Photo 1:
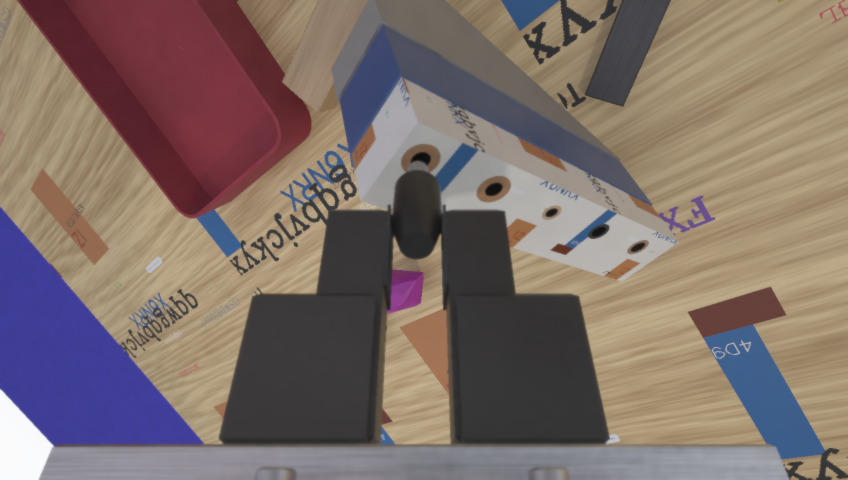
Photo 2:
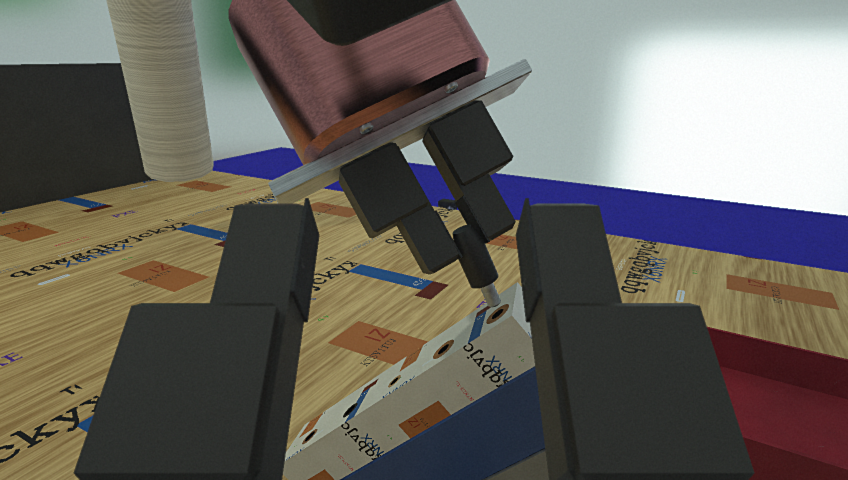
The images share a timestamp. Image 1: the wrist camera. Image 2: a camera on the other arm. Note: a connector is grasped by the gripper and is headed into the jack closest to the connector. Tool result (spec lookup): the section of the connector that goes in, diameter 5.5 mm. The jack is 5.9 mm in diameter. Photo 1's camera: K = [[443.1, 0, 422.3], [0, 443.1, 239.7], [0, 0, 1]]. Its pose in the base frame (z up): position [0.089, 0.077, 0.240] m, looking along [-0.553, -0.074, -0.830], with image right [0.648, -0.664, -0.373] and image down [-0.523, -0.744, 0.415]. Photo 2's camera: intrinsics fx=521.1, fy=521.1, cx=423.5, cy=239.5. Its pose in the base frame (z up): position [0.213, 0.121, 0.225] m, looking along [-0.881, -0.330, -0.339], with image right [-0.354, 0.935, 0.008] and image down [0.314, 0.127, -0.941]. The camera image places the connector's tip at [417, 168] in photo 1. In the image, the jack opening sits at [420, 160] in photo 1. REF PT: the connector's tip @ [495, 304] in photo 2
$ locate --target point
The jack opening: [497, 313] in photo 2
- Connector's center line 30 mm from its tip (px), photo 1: [416, 236]
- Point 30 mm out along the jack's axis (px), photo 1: [448, 242]
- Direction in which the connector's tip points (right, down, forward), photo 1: [0.00, -0.62, 0.79]
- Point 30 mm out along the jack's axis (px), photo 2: [448, 256]
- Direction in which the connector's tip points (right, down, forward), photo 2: [0.41, 0.87, 0.27]
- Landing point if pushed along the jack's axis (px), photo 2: [500, 311]
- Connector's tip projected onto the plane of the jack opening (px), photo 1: [415, 160]

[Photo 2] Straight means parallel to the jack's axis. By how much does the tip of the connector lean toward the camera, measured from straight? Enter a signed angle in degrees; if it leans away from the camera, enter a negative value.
-10°

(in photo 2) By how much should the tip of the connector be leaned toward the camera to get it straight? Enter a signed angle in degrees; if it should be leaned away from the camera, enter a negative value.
10°

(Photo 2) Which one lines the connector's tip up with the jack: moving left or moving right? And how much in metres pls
Left, 0.0016 m

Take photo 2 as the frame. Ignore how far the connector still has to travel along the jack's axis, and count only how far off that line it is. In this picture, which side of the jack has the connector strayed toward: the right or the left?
It has strayed toward the right.

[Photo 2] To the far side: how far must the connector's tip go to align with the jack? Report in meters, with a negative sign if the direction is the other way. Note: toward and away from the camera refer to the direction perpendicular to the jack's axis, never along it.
-0.0001

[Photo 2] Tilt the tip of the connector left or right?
Right

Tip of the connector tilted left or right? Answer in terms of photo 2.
Left
